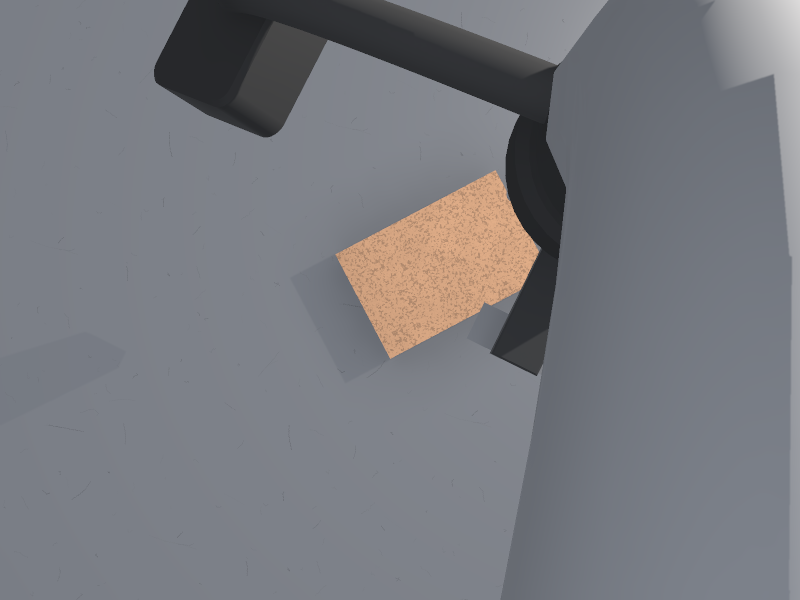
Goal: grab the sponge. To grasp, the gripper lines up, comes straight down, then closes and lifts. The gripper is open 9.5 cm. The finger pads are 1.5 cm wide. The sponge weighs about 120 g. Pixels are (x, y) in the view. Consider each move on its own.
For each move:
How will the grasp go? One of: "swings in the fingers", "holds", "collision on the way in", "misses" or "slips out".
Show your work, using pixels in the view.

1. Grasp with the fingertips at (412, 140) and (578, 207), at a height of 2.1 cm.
Way in: clear.
The fingers overlap it by 0.6 cm from their tips.
They meet a corner or a slope.
That's too steep for friction to hold.
Answer: slips out

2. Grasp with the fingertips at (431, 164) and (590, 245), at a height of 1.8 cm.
Way in: clear.
The fingers overlap it by 0.9 cm from their tips.
They meet a corner or a slope.
That's too steep for friction to hold.
Answer: slips out

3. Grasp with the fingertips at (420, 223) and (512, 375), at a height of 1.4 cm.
Way in: a finger hits the sponge at (406, 218).
Answer: collision on the way in
